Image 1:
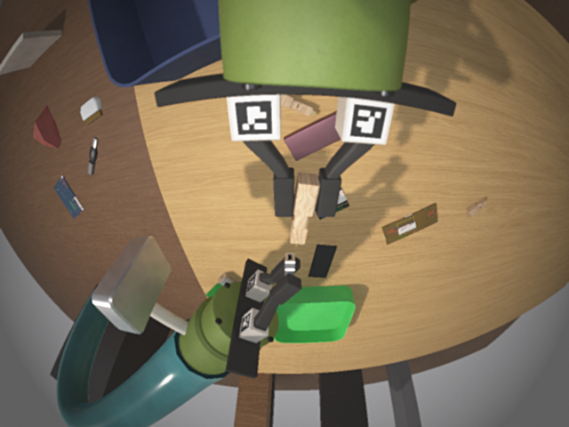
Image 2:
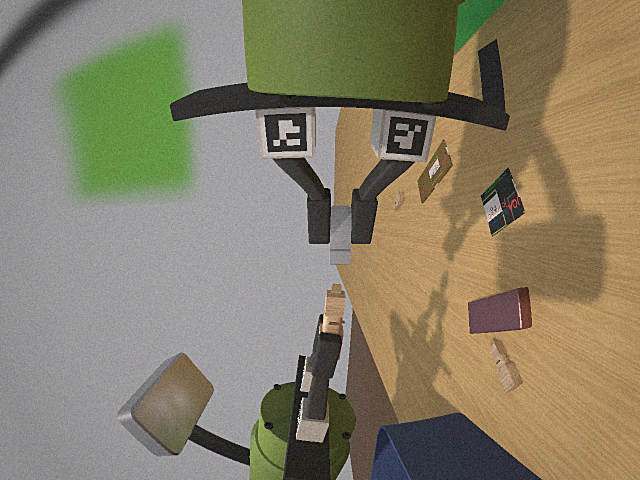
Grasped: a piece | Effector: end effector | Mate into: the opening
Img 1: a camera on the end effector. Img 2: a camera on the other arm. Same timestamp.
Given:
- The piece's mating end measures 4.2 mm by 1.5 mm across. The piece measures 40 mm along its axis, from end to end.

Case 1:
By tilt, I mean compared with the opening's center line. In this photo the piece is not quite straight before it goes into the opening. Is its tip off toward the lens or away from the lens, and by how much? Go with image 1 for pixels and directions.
Away from the lens, 4°
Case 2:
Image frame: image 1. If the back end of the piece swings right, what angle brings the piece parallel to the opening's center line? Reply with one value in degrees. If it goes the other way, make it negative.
-6
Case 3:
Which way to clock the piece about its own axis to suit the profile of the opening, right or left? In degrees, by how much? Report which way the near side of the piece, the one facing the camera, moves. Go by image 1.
Hard to tell from this view: somewhere between 11° left and 21° right. A closer look or another angle would help.
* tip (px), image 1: (296, 244)
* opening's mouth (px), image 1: (290, 257)
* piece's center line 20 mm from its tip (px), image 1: (301, 215)
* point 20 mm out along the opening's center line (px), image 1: (290, 229)
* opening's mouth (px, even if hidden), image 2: (339, 263)
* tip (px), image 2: (336, 284)
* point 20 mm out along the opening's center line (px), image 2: (338, 307)
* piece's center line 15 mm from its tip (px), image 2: (333, 313)
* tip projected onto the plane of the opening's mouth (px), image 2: (337, 261)
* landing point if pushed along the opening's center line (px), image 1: (295, 258)
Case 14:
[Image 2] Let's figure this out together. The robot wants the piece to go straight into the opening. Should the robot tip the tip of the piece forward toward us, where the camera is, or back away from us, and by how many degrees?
Back away from us, 6 degrees.
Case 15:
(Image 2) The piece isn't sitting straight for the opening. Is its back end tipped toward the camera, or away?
Away
